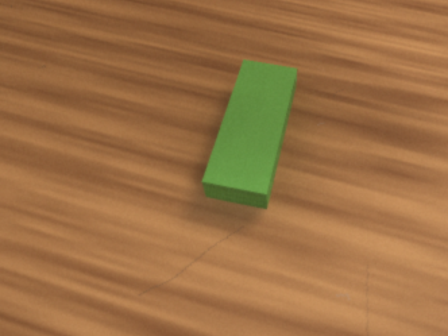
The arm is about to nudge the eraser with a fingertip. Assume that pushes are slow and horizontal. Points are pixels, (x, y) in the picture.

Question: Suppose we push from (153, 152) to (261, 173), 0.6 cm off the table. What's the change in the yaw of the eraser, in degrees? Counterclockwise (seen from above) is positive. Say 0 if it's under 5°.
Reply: 43
